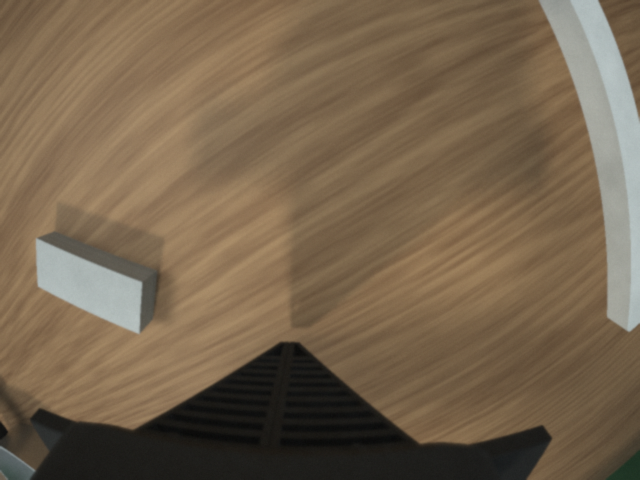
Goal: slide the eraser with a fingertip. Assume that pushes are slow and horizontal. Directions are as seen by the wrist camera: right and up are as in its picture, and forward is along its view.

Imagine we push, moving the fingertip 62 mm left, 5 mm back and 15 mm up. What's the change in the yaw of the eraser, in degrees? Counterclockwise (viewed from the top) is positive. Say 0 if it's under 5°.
0

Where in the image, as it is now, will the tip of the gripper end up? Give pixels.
[137, 305]

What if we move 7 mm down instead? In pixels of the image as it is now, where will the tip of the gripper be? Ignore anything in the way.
[289, 365]

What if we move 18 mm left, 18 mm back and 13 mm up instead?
[229, 325]
